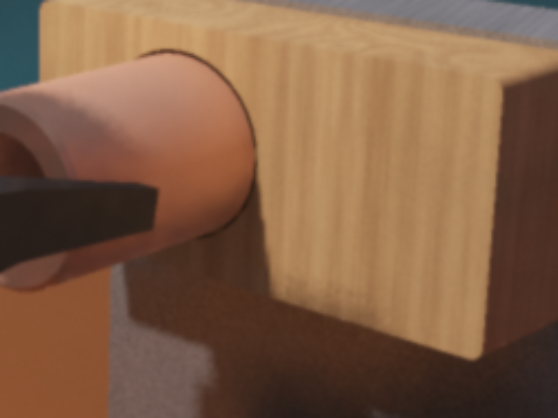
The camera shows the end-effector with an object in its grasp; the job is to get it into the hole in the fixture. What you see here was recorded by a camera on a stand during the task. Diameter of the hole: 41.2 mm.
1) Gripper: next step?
It's lined up and straight, so push it straight in.

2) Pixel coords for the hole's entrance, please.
(176, 144)

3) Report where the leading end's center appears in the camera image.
(177, 144)

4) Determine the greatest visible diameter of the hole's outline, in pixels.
194 px

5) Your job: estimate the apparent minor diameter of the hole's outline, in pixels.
149 px

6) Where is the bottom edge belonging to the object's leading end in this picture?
(205, 233)

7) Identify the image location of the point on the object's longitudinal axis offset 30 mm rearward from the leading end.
(80, 173)

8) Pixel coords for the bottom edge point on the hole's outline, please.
(205, 237)
